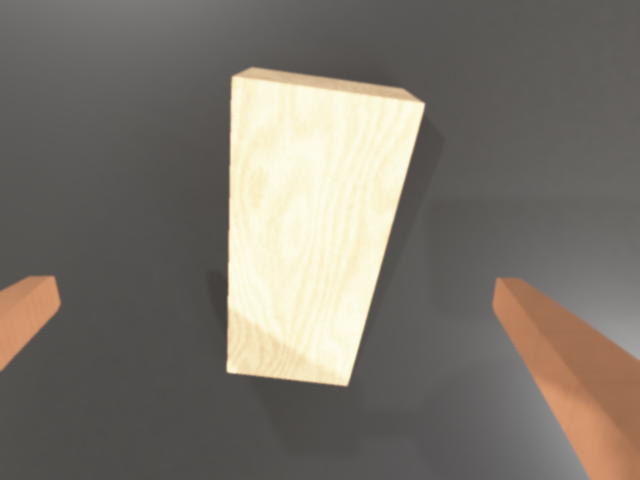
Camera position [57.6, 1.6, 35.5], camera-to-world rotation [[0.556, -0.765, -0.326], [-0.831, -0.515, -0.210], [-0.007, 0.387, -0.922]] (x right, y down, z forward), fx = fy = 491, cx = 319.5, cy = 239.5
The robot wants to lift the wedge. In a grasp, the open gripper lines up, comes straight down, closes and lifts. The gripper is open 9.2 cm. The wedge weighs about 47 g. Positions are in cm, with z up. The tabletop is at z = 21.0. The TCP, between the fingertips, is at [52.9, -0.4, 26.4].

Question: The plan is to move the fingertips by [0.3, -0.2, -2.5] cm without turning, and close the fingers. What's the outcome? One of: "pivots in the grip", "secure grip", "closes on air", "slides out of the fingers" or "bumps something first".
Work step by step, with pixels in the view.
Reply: Open fingertips: [119, 236] and [478, 237]
Their height above the table: 2.8 cm
Way in: clear.
Between the pads: nothing. They close 0.5 cm short of it.
Answer: closes on air

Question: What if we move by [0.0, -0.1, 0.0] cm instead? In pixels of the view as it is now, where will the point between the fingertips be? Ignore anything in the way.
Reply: [280, 293]

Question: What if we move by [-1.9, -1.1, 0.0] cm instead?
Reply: [271, 374]

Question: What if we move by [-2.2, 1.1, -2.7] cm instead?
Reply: [206, 280]
